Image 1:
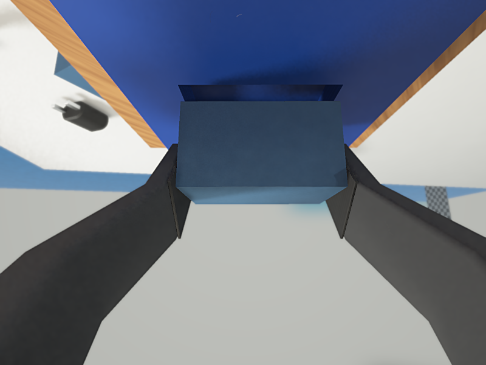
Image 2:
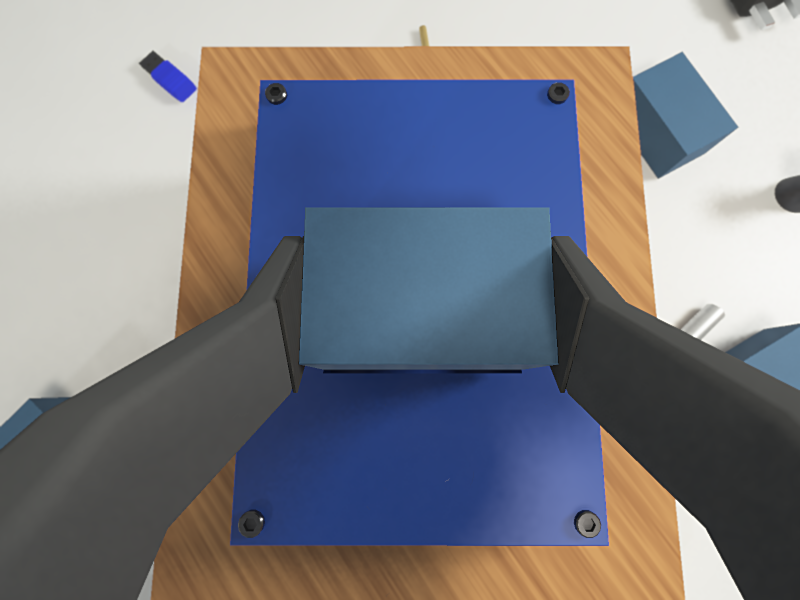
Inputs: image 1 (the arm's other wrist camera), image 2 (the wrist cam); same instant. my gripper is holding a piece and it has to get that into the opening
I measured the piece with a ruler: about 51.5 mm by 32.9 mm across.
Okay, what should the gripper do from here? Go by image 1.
It's lined up and straight, so push it straight in.
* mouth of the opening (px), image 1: (258, 110)
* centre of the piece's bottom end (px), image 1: (258, 123)
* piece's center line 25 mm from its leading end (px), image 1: (259, 187)
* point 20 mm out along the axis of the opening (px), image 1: (259, 160)
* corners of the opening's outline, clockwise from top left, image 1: (177, 84), (343, 84), (316, 129), (196, 130)
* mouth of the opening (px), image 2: (422, 309)
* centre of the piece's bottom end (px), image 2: (423, 307)
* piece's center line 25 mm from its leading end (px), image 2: (427, 286)
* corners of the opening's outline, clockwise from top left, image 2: (327, 248), (516, 248), (521, 373), (323, 373)
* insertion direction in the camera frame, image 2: [0.00, 0.18, 0.98]
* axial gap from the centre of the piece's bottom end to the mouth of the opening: 5.4 mm
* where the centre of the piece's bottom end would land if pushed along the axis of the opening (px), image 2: (422, 310)
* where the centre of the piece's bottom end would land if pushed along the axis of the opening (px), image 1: (258, 110)
